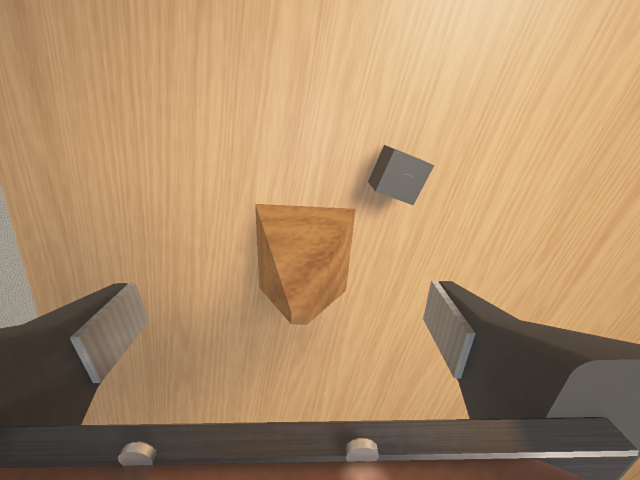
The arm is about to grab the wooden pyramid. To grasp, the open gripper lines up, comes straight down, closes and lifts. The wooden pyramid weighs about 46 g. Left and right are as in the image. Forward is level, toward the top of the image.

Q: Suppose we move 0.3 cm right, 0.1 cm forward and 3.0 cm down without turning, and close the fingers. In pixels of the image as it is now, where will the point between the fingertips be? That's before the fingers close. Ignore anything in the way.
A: [300, 256]

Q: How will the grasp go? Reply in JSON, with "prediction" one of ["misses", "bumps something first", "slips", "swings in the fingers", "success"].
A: {"prediction": "misses"}
